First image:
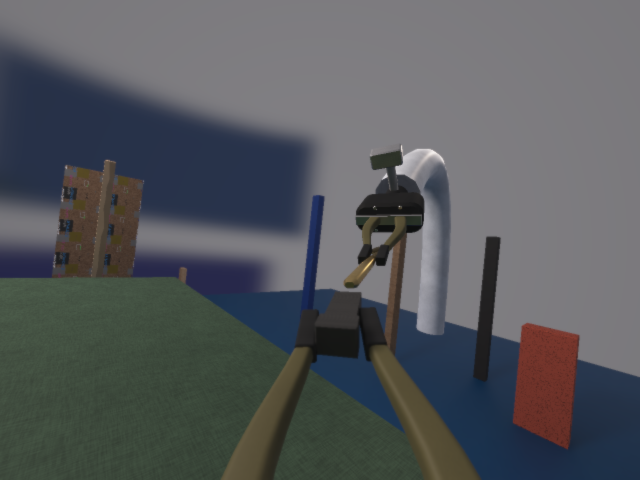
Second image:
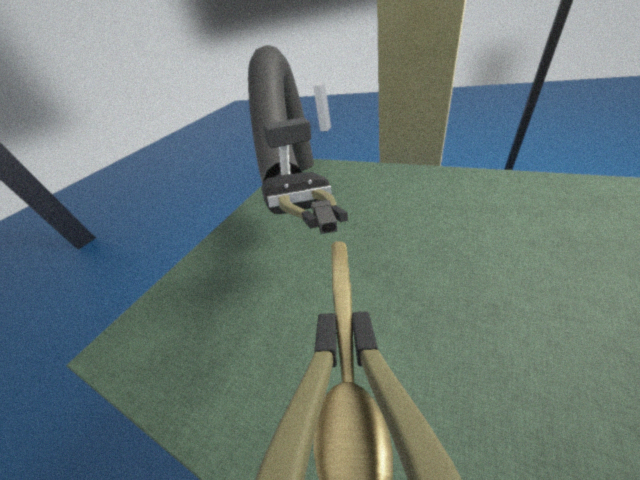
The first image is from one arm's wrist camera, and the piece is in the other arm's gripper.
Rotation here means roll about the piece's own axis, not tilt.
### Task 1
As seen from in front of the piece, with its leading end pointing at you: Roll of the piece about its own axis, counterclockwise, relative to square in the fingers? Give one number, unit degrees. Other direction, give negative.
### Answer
9

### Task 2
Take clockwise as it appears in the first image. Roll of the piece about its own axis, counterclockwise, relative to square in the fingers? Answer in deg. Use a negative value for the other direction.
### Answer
9

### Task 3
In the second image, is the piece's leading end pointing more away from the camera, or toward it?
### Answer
Away
